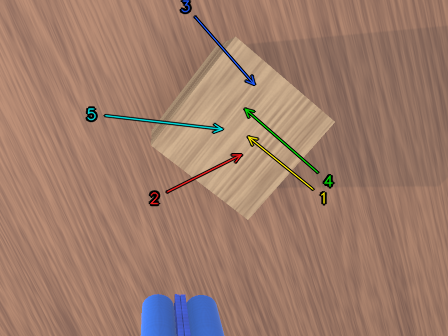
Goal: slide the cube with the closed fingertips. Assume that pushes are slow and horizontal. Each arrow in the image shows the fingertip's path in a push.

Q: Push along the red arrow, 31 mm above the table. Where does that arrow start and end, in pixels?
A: From (167, 192) to (240, 154)

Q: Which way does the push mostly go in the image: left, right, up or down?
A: right

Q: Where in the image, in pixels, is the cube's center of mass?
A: (230, 126)

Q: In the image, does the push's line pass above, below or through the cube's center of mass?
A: Below it

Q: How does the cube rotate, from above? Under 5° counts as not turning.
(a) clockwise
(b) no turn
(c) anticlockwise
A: c
